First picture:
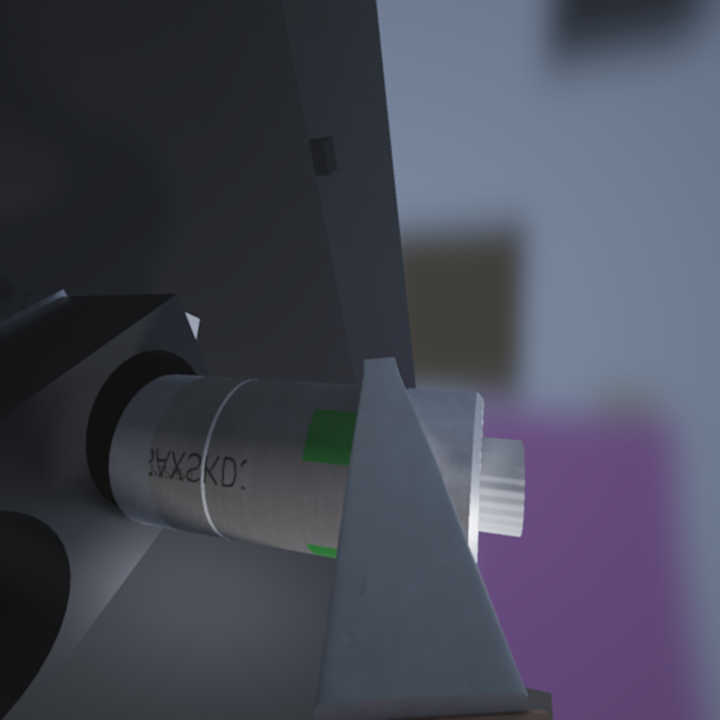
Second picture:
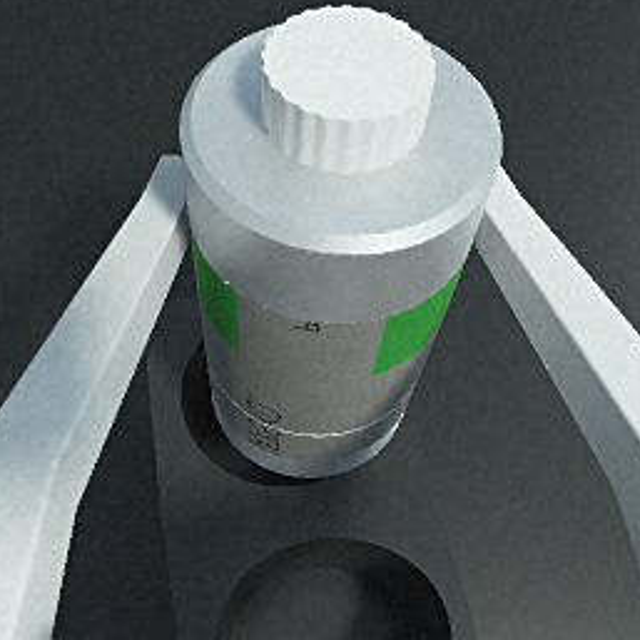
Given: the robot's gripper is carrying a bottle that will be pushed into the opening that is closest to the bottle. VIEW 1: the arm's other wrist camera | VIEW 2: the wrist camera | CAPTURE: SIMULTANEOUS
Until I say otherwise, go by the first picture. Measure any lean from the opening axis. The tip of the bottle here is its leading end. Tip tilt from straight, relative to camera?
2° toward the camera.
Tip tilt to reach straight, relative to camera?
2° away from the camera.
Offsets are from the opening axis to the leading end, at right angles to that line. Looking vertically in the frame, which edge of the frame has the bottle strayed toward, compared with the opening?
The bottom edge
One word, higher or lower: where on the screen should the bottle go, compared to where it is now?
higher
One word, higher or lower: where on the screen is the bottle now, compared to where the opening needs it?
lower
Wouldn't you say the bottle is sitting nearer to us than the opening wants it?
No
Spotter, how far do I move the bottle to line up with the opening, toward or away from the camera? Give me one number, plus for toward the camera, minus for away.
+4.1 mm
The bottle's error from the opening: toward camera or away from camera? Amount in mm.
Away from camera, 4.1 mm.
